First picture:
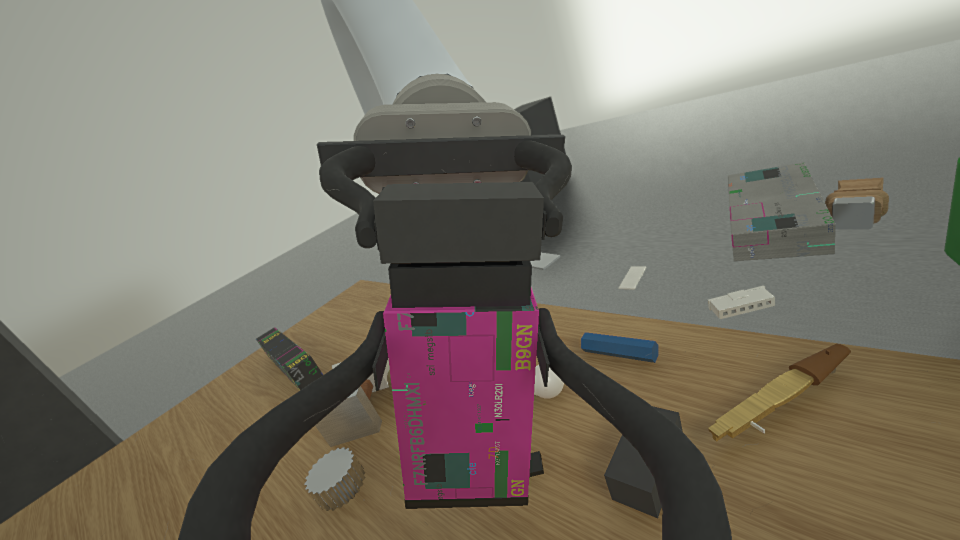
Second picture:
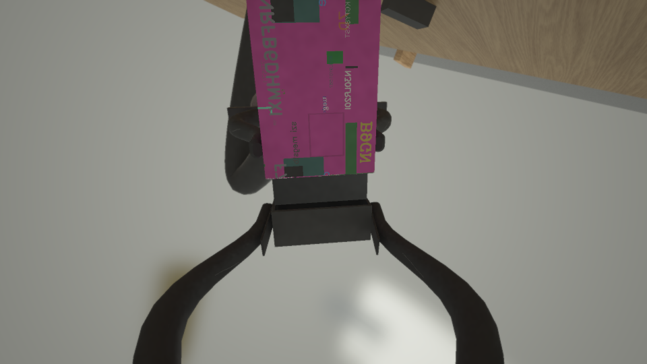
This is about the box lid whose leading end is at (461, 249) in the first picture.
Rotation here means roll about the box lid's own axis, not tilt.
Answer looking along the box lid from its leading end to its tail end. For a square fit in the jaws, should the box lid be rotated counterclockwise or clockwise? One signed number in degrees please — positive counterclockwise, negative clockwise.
-6
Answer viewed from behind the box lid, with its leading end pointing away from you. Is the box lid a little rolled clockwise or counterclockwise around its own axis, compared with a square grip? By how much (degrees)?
clockwise, 6°
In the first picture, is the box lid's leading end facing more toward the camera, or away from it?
away
